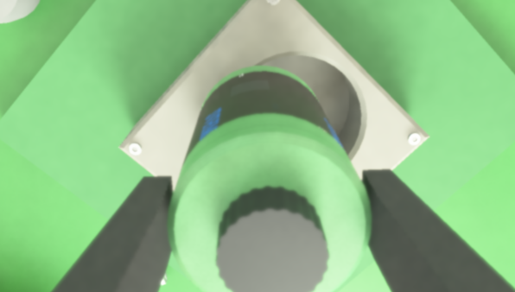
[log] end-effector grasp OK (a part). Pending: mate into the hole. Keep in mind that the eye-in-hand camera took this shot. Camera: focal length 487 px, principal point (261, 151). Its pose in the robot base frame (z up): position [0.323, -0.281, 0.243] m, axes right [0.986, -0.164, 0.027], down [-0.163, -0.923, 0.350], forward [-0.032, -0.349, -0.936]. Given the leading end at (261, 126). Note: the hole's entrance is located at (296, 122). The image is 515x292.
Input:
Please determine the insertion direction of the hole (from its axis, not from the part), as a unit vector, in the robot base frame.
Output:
[0.00, 0.00, -1.00]
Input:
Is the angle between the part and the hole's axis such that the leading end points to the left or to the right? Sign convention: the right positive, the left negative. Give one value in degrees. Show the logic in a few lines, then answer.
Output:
Leading end at (261, 126)
50 mm back along its center line: (265, 173)
If it were straight, that would be at (265, 173)
The difference has a component of 0.1 px to the right
At about 3.14 px/mm, that's 0.1 / 3.14 = 0.0 mm
Its back end leans asin(0.0 / 50) = 0° that way
So: 0
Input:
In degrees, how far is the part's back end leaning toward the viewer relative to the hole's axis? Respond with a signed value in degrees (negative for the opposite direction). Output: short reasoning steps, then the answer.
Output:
Leading end at (261, 126)
50 mm back along its center line: (265, 173)
If it were straight, that would be at (265, 173)
The difference has a component of 0.2 px away from the viewer
At about 2.9 px/mm, that's 0.2 / 2.9 = 0.1 mm
Its back end leans asin(0.1 / 50) = 0° that way
So: 0
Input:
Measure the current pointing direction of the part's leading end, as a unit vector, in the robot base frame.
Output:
[0.00, 0.00, -1.00]
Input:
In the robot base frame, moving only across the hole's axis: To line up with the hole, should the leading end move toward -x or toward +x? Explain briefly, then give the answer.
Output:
Move to the right ≈ 14.7 mm, along [1.00, 0.04, 0.00]
Move away from the viewer ≈ 3.4 mm, along [0.04, -1.00, 0.00]
x: 14.7 × 1.0 + 3.4 × 0.04 = 14.8 mm
So: +x
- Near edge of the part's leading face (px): (249, 70)
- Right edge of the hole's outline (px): (361, 109)
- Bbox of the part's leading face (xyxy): [204, 69, 317, 177]
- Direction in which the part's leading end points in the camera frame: [-0.03, -0.35, 0.94]
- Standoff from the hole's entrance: 5.4 mm
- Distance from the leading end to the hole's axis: 15.1 mm
